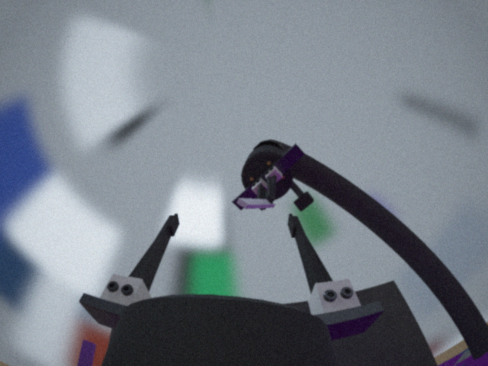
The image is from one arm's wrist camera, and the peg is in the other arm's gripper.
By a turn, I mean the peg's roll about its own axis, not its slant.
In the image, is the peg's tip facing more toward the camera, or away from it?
Toward
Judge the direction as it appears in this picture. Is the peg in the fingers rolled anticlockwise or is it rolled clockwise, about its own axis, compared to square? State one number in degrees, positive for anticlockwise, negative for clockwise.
22
